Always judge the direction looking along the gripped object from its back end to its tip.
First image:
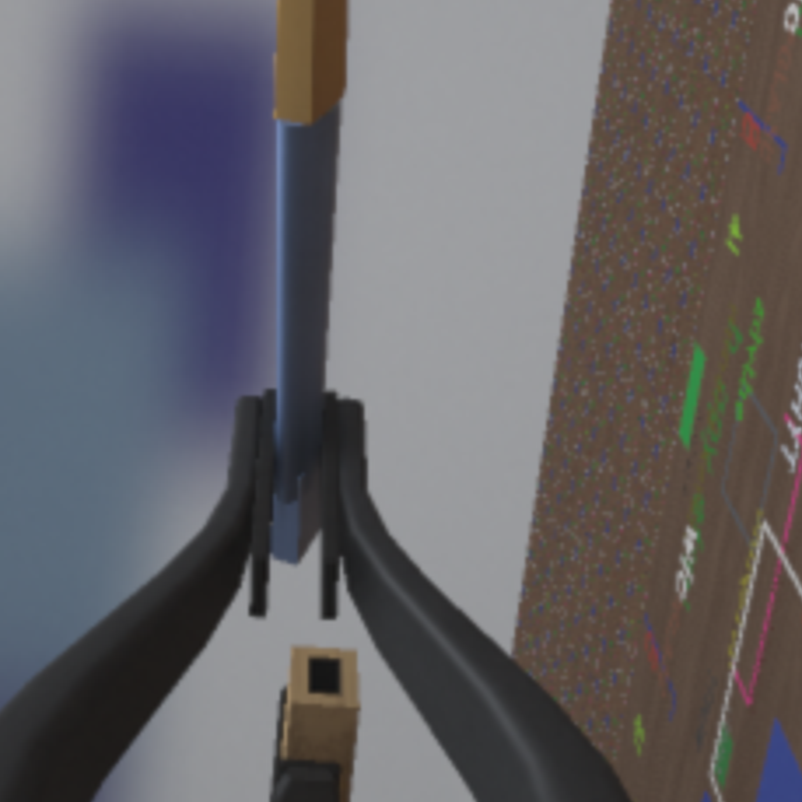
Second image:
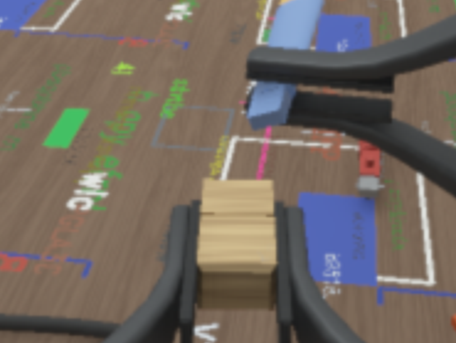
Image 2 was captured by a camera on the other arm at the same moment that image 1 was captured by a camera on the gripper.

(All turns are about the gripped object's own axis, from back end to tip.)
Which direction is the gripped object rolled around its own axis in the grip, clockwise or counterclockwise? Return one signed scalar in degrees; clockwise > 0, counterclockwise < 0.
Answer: 21.9

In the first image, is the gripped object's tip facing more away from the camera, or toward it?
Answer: Away

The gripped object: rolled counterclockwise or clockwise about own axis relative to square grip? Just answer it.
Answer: Clockwise
